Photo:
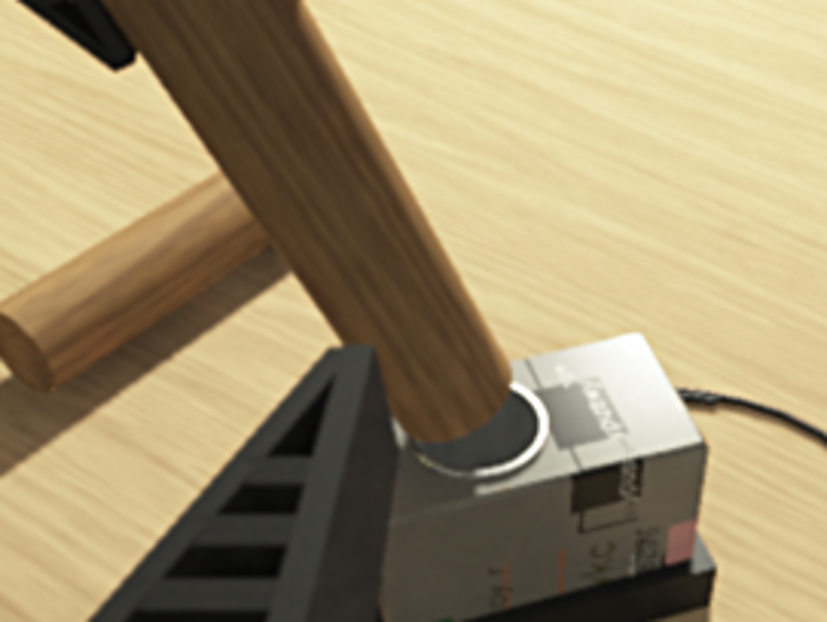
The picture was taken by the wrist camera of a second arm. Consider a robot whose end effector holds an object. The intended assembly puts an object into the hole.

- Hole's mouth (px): (476,423)
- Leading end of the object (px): (453,392)
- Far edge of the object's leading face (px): (451,349)
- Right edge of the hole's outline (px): (541,421)
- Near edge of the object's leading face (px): (455,438)
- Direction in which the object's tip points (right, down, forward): [0.28, 0.62, 0.74]
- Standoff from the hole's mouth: 12.2 mm
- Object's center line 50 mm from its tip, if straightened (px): (446,225)
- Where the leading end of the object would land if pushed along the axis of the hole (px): (455,428)

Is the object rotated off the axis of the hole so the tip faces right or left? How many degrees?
Right, 21.8°

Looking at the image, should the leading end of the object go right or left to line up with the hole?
Right

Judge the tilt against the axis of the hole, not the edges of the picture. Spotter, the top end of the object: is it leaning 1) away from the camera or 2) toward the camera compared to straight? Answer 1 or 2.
2

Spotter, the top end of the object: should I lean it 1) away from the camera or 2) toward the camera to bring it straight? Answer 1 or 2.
1

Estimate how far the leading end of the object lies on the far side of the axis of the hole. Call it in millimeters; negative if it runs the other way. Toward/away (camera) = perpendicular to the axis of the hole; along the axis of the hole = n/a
-1.5

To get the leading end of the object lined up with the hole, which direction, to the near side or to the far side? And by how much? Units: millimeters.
Far side, 1.5 mm
